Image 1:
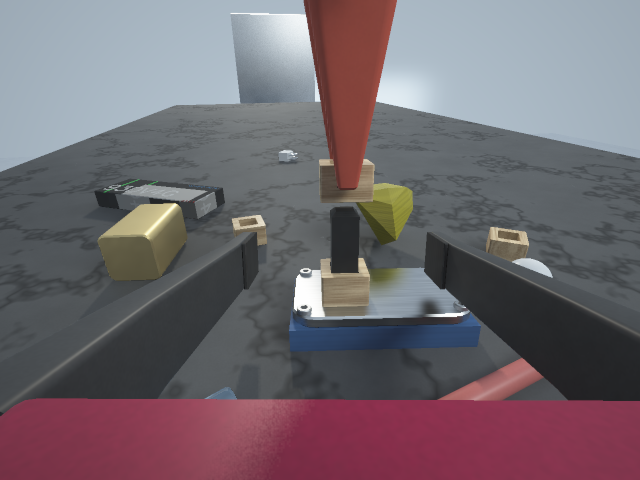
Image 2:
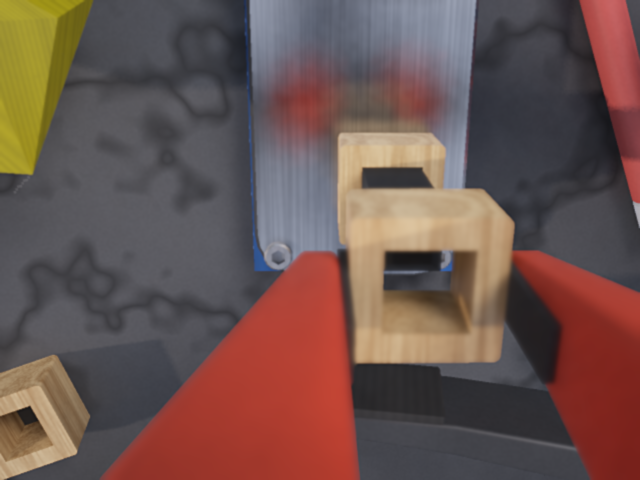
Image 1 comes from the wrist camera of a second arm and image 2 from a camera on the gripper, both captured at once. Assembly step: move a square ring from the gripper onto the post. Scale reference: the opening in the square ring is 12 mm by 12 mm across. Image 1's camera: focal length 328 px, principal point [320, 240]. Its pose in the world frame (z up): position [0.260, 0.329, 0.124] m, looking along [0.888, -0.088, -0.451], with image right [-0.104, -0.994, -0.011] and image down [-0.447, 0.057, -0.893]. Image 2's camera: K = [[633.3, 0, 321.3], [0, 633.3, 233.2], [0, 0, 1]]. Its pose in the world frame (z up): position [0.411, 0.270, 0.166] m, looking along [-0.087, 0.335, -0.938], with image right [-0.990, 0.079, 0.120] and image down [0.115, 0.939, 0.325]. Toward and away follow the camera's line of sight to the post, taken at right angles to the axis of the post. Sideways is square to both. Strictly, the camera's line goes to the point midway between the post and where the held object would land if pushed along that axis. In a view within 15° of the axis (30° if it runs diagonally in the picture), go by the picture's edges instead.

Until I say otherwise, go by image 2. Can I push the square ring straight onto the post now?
Yes. It's lined up and straight, so slide it straight on.
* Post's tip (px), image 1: [344, 208]
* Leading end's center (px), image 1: [344, 197]
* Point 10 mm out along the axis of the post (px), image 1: [344, 185]
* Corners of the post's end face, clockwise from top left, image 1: [334, 206], [352, 206], [354, 211], [336, 211]
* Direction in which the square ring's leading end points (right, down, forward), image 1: [0.01, 0.94, 0.34]
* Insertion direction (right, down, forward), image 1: [0.01, 0.94, 0.34]
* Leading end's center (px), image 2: [413, 254]
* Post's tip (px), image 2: [408, 242]
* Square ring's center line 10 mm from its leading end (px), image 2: [423, 280]
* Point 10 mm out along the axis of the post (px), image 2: [417, 266]
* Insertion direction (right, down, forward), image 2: [0.00, -0.33, 0.95]
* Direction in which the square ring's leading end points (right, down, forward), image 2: [0.00, -0.33, 0.94]
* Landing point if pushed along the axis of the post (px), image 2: [408, 242]
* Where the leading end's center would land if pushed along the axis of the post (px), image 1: [344, 208]

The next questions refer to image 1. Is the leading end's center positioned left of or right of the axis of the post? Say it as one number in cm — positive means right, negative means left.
0.00
